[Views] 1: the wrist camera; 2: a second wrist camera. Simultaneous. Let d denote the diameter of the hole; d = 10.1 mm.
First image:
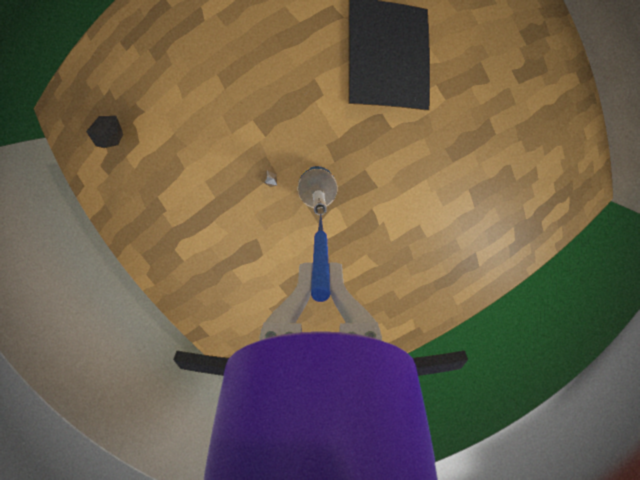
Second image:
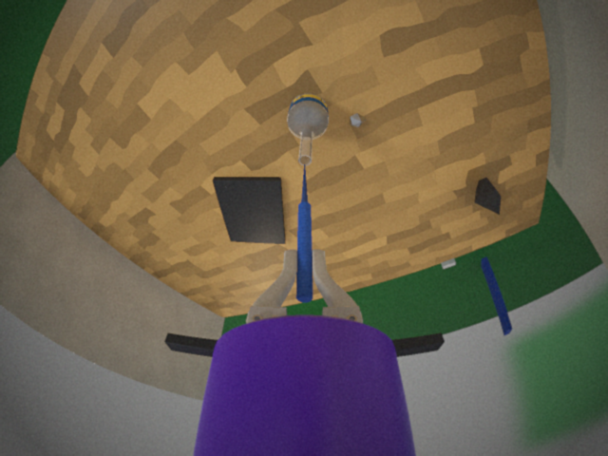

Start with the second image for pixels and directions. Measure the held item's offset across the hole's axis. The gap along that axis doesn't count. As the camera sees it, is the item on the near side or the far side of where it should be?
the near side
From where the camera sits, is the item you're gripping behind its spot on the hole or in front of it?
In front
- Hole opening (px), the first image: [320, 209]
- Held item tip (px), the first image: [320, 214]
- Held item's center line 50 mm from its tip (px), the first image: [320, 234]
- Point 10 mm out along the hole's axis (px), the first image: [320, 212]
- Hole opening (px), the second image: [305, 160]
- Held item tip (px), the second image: [304, 164]
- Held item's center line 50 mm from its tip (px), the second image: [304, 202]
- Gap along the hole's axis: 10.1 mm
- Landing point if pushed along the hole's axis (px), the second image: [305, 158]
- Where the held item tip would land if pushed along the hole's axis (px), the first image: [320, 211]
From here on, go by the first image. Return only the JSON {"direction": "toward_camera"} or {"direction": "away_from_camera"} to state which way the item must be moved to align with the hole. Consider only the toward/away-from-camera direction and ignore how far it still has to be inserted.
{"direction": "toward_camera"}
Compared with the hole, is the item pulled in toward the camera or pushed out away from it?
Pushed out
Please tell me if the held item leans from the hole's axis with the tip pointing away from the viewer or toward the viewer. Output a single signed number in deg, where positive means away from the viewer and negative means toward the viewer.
0.4
